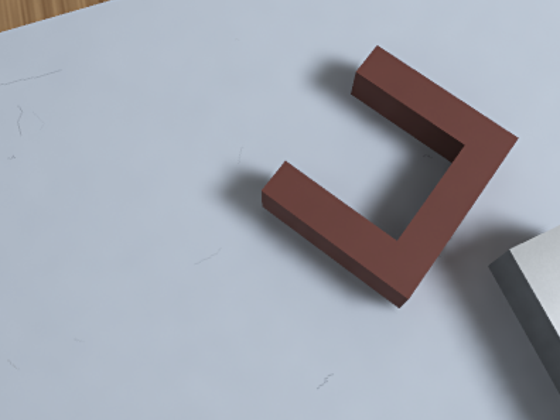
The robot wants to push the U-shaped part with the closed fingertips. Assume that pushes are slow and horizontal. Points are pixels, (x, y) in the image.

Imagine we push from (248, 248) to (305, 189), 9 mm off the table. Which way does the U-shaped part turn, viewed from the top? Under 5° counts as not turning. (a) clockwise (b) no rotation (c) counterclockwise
a
